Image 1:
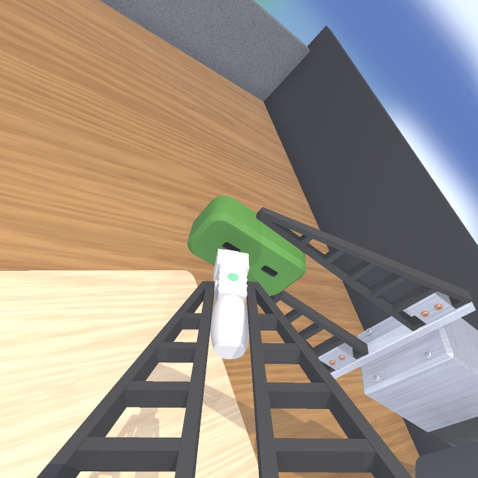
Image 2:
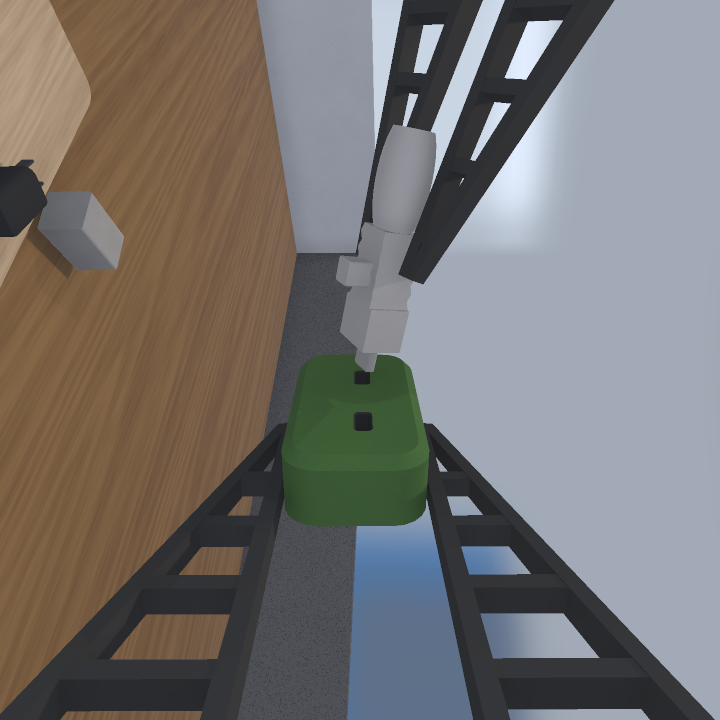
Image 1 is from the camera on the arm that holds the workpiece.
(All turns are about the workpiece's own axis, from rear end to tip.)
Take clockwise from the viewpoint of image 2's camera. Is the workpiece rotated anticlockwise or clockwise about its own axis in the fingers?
Clockwise

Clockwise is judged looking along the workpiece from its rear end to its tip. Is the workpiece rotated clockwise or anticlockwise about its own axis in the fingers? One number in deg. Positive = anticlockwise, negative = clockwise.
-10
